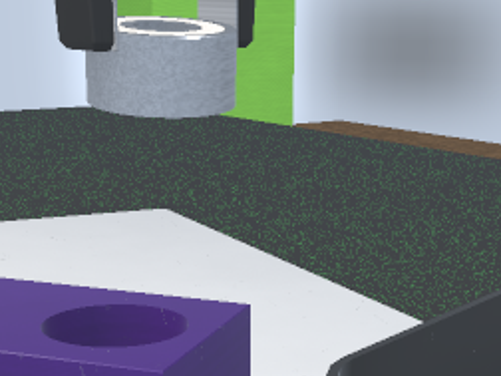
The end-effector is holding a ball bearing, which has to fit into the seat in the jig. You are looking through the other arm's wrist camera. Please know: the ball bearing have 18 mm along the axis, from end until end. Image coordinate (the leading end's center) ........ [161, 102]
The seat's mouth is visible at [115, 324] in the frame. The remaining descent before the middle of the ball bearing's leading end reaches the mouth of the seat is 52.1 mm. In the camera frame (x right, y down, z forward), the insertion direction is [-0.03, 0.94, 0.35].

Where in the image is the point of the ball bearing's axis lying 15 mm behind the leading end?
[161, 37]

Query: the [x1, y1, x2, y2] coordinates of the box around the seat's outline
[41, 304, 189, 347]

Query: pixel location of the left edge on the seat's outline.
[40, 325]

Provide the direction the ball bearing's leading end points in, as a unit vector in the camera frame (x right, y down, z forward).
[-0.06, 0.90, 0.44]

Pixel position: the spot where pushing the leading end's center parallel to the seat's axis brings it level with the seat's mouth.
[166, 310]

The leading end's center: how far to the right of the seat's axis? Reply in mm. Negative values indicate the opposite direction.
12.6

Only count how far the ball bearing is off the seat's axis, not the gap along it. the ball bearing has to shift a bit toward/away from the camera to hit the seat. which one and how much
toward, 11.1 mm

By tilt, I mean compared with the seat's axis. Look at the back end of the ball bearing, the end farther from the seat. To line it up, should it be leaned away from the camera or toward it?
Away

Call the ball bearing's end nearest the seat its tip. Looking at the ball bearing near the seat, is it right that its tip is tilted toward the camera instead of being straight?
No
